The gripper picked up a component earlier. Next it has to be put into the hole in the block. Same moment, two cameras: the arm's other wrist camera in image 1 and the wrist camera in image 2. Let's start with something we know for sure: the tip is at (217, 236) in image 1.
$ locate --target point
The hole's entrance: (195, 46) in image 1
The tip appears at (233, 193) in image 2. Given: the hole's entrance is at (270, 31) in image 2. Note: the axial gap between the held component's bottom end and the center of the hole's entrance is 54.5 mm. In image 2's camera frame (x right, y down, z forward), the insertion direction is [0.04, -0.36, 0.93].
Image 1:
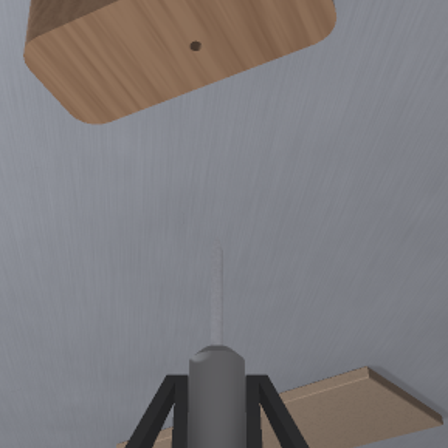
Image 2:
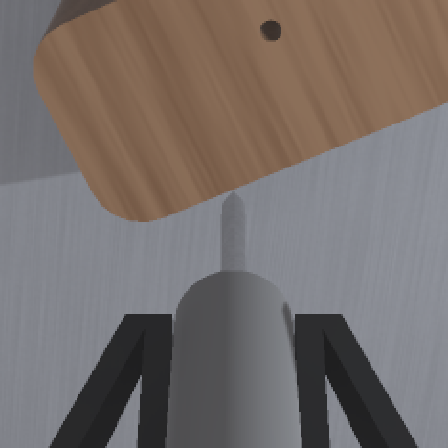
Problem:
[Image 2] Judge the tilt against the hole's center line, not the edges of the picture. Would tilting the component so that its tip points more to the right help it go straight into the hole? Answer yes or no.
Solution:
yes

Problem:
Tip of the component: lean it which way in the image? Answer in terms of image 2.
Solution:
Right

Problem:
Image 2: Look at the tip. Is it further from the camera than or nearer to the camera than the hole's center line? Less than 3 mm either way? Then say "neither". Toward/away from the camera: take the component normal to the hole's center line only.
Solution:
neither

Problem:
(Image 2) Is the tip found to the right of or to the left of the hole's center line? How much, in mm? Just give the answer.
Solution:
Left, 2.6 mm

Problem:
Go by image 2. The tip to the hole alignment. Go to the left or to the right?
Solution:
Right

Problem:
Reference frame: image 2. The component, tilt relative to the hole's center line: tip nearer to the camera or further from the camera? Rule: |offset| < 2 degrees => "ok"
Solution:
ok
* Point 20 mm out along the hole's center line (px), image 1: (198, 108)
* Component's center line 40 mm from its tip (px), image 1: (217, 430)
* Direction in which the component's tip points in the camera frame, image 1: [0.00, -0.86, 0.51]
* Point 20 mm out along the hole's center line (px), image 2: (267, 81)
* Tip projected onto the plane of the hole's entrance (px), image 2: (251, 28)
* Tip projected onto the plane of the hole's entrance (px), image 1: (206, 47)
